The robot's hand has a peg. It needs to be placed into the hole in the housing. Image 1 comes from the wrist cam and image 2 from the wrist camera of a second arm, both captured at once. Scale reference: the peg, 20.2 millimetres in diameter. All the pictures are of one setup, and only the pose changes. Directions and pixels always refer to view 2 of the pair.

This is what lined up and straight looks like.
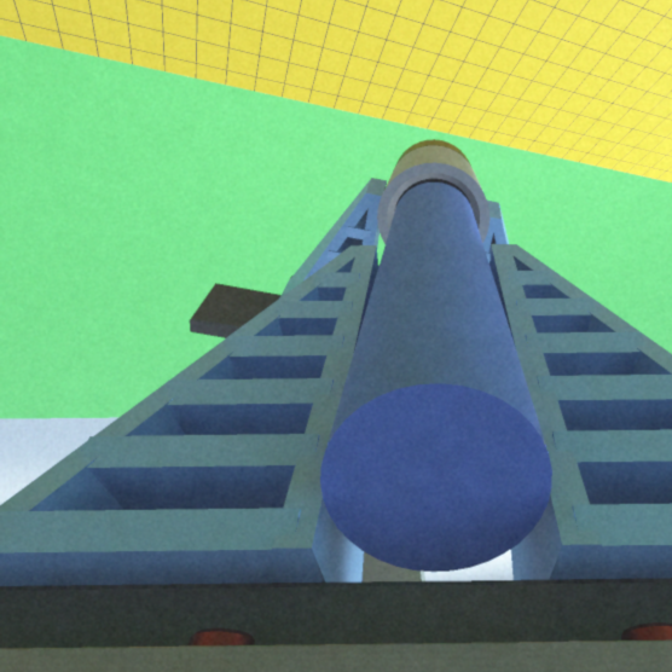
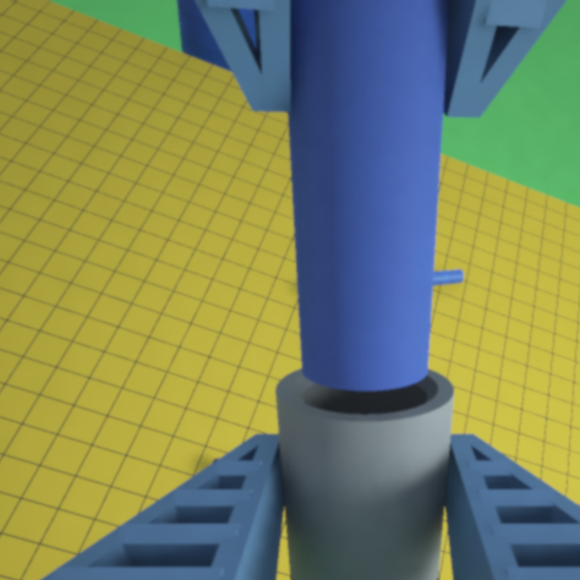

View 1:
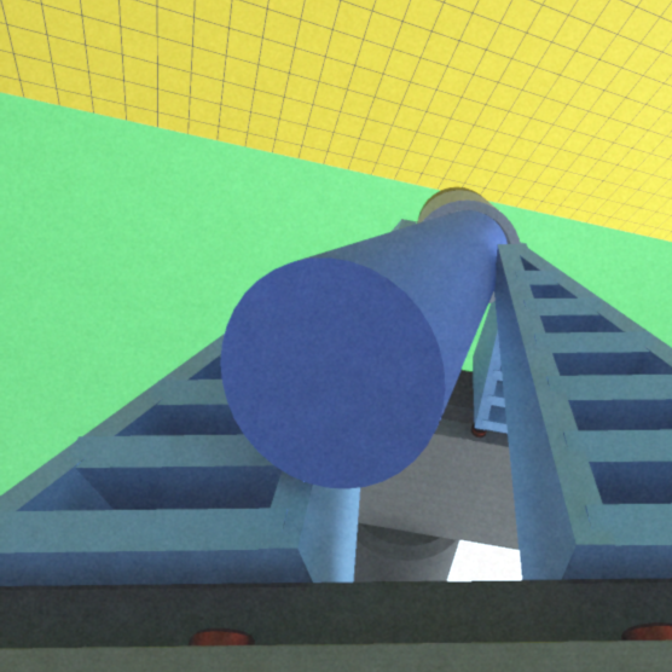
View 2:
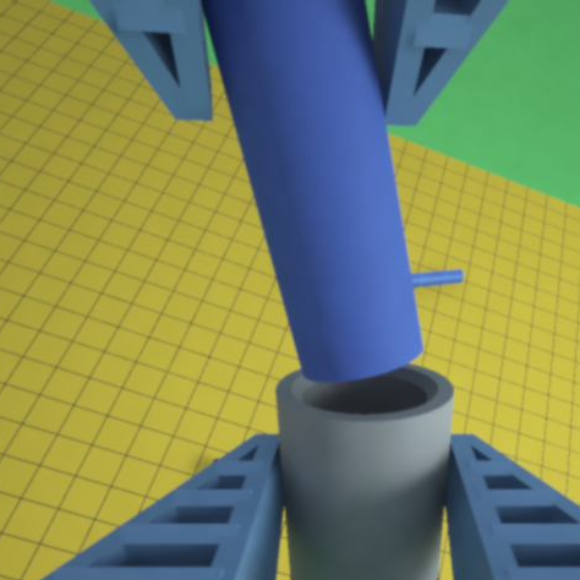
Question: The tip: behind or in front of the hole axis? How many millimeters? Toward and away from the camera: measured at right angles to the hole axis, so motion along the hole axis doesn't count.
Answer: 2 mm behind
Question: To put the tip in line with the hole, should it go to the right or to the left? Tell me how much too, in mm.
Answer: 0 mm
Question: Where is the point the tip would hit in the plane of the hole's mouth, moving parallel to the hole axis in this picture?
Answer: (362,381)
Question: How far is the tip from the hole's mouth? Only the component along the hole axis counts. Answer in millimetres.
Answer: 4 mm
